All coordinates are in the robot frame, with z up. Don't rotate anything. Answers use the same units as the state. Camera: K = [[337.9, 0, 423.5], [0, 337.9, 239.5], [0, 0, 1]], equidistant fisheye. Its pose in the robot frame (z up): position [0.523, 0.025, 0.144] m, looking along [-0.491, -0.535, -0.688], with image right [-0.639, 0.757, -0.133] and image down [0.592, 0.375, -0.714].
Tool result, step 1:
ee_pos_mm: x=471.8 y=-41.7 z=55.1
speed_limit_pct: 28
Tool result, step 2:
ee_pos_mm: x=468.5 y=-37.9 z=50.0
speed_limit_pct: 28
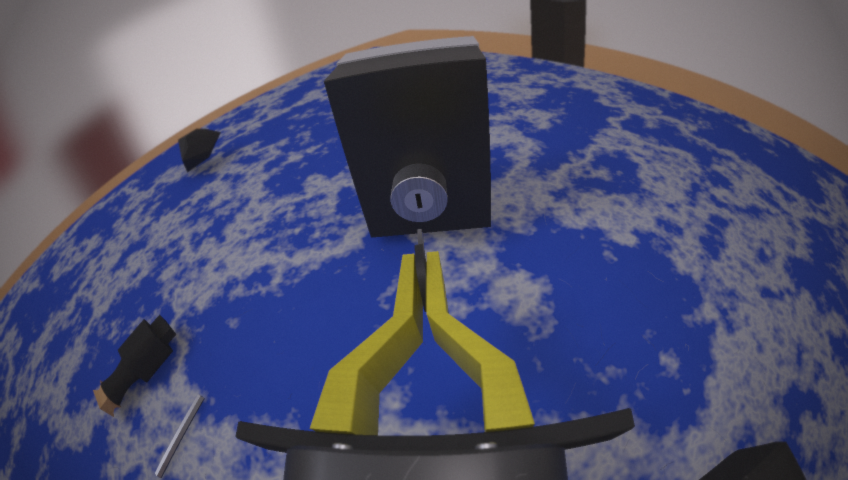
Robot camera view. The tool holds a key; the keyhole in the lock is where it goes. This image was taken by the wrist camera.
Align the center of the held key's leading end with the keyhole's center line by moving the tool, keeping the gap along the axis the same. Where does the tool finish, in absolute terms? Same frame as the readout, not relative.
x=469.0 y=-38.6 z=53.5

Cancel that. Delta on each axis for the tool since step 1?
x=-3.3 y=3.8 z=-5.1

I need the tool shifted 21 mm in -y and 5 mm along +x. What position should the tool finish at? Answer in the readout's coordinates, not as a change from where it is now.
x=473.5 y=-58.9 z=50.0
